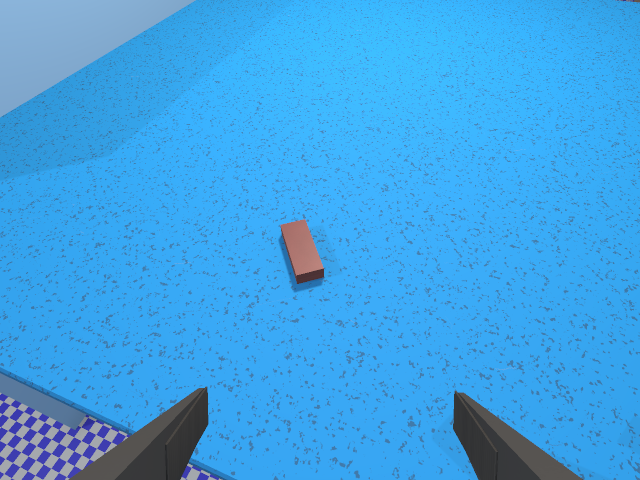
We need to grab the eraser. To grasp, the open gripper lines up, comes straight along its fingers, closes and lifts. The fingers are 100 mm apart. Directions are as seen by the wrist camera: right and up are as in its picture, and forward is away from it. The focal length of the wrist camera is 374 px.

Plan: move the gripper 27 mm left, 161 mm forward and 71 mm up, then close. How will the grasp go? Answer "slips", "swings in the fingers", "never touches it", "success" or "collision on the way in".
success
